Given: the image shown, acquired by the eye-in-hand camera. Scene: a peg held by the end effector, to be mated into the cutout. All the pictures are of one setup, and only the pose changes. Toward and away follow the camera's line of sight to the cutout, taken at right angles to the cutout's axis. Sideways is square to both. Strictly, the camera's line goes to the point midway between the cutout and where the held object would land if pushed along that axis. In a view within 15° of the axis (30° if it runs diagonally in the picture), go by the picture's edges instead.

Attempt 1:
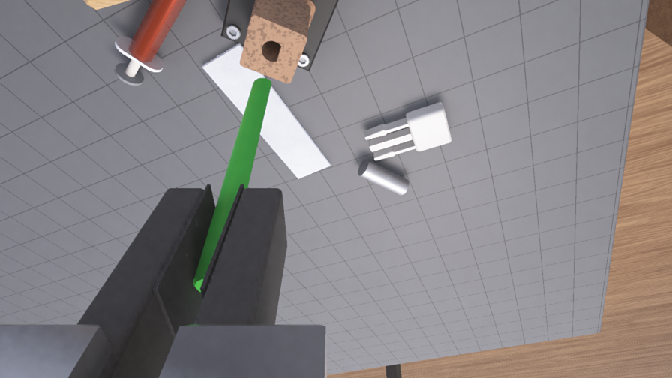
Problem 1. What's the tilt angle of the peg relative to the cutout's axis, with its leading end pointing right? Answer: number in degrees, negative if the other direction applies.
-0.2

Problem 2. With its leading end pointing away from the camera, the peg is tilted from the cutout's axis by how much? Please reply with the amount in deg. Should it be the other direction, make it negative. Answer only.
0.0
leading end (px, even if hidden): (263, 86)

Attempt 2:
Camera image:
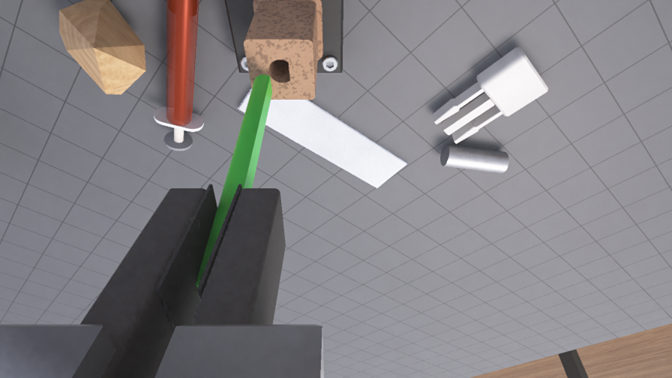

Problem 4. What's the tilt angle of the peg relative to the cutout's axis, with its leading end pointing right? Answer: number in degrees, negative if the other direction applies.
0.0

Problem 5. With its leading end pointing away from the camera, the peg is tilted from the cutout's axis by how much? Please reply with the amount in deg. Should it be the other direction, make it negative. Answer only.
0.0

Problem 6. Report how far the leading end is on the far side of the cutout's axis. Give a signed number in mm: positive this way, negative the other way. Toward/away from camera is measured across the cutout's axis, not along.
6.0
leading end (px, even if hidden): (265, 83)
